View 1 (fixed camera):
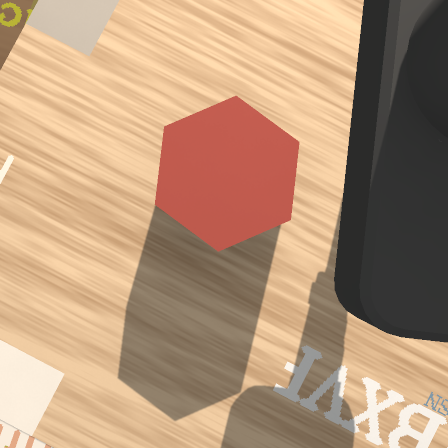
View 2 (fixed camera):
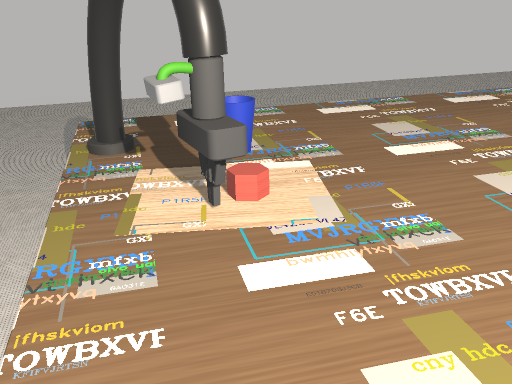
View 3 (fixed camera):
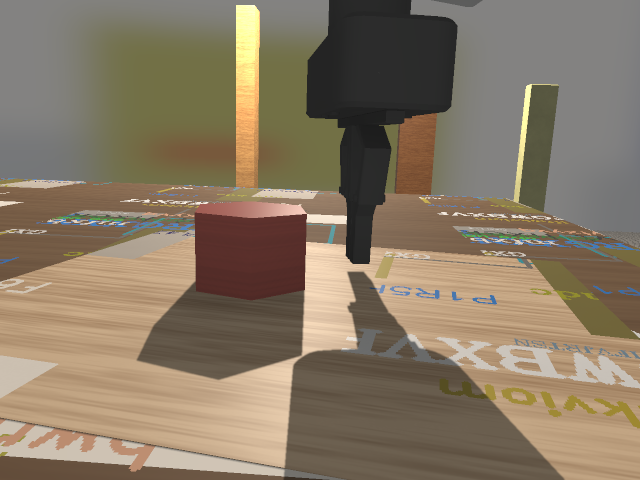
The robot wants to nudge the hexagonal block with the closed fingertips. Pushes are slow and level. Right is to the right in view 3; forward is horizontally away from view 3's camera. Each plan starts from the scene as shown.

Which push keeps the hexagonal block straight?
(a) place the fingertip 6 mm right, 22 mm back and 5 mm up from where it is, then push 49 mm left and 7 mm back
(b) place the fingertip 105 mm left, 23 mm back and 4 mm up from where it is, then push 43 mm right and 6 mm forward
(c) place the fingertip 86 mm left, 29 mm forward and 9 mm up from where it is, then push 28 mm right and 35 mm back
(a)
